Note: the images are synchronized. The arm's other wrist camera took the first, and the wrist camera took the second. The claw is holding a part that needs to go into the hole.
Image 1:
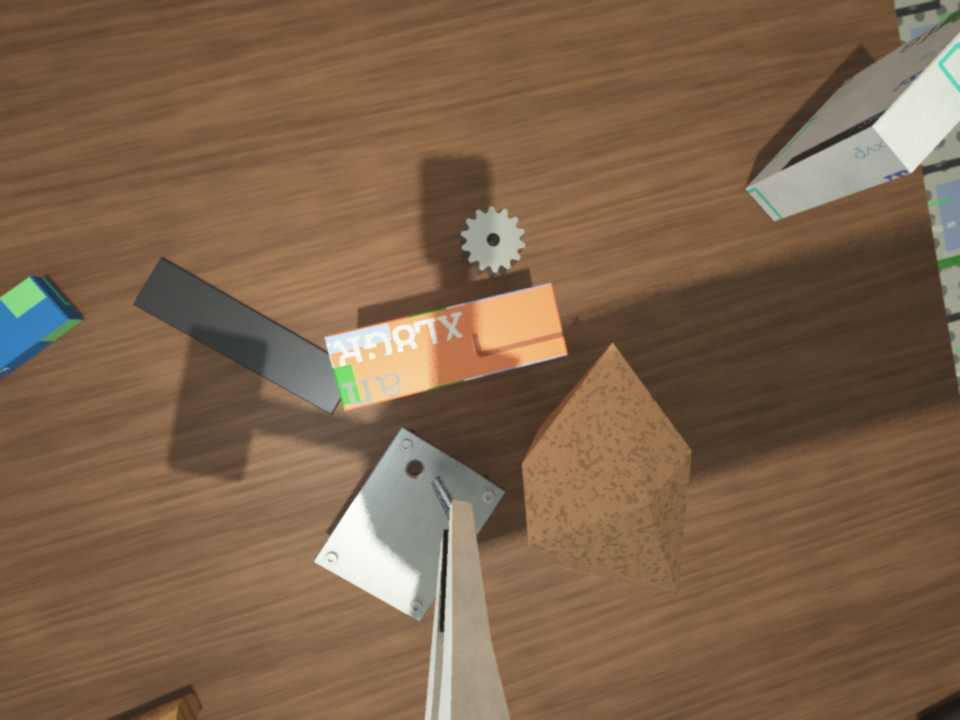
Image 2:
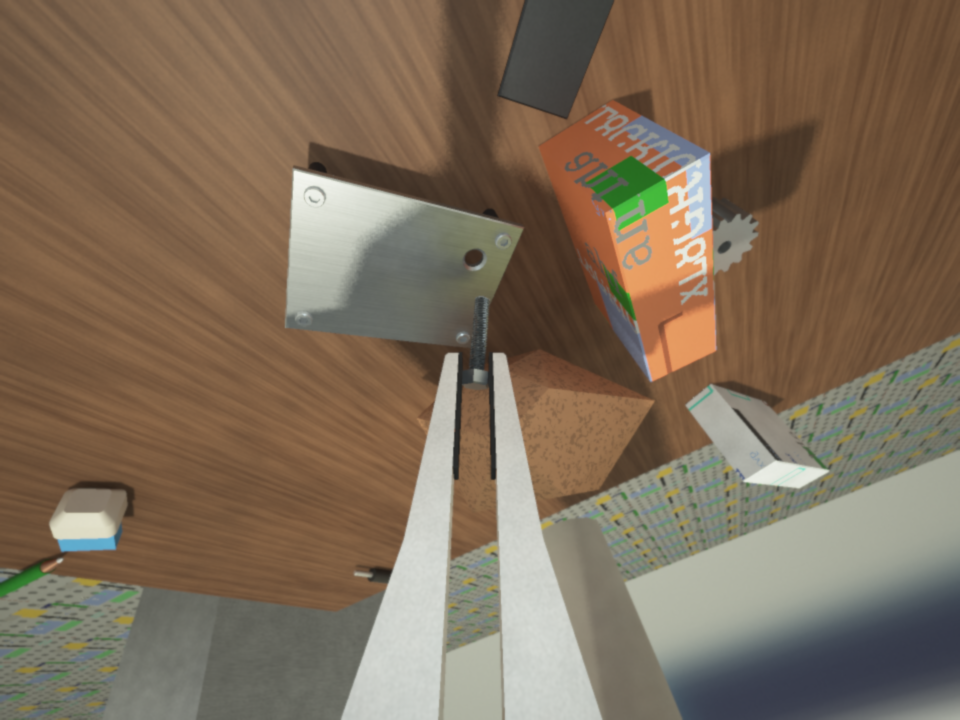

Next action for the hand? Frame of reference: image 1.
Tilt the part's back end 23° left and 21° toward the camera, pivoting on its tip. Move the part 9.1 mm left and 0.5 mm toward the camera. Then guide it straight in.
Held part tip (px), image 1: (436, 480)
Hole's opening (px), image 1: (415, 469)
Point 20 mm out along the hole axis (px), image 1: (411, 487)
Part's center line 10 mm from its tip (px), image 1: (445, 498)
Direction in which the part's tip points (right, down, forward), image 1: [-0.42, -0.42, 0.80]
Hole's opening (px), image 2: (474, 259)
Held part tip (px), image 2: (482, 299)
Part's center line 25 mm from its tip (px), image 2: (476, 372)
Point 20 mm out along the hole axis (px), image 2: (490, 295)
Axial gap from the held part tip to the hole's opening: 9.4 mm
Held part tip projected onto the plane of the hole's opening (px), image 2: (475, 283)
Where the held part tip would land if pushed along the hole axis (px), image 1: (436, 472)
